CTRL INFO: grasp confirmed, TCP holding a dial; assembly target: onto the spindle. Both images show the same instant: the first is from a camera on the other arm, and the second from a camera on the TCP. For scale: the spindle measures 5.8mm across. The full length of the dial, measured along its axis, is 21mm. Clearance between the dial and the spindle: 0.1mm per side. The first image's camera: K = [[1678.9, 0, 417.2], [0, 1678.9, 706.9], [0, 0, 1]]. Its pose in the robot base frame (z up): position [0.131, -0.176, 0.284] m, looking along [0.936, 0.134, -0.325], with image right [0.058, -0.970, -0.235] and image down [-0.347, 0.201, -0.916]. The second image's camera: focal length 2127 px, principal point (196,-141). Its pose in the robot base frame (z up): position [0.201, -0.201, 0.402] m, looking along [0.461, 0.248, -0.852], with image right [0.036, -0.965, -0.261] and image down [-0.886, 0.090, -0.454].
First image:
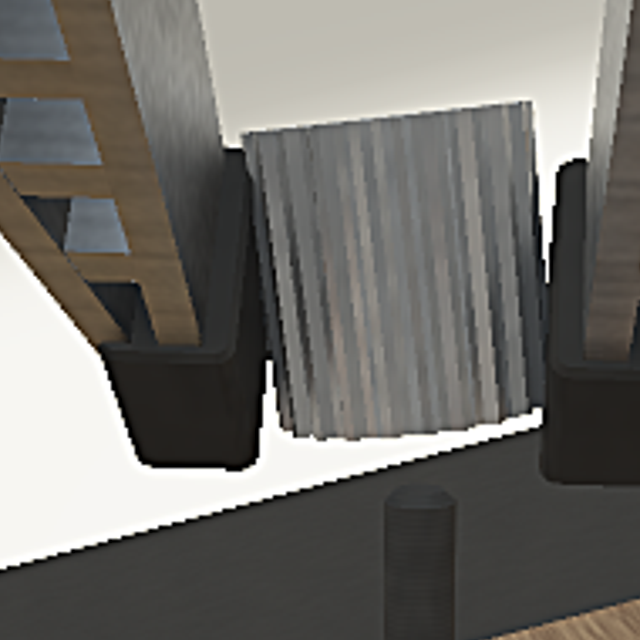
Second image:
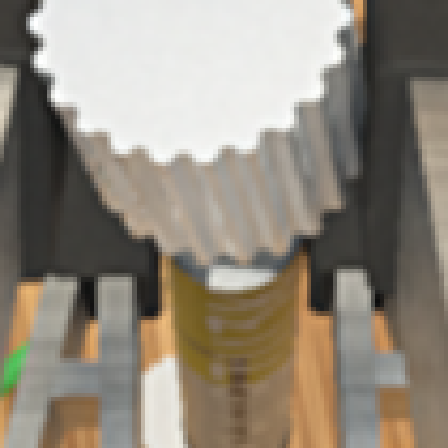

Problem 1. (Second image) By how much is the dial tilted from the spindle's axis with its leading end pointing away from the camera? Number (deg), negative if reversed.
-1

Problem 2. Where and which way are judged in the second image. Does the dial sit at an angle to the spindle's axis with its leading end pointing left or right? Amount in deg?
right, 6°

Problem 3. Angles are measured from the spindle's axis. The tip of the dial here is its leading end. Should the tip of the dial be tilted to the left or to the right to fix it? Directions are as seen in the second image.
The tip should be tilted to the left.

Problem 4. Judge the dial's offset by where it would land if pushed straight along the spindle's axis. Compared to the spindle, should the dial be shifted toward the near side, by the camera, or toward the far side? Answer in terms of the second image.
Toward the far side, 7.3 mm.

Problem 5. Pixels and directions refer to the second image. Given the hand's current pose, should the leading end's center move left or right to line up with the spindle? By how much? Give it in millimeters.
right, 0.2 mm

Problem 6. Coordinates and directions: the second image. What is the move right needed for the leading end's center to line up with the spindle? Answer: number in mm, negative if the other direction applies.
0.2
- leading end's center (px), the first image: (416,411)
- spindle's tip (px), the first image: (420,489)
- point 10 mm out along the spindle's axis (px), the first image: (420,362)
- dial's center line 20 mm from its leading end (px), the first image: (386,126)
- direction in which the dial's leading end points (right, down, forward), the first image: [0.11, 0.94, 0.34]
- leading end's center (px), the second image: (228,126)
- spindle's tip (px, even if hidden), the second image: (229,70)
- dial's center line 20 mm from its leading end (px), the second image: (190,14)
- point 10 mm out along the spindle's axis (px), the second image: (228,18)
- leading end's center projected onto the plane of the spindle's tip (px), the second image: (229,161)
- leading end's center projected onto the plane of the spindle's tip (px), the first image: (416,511)
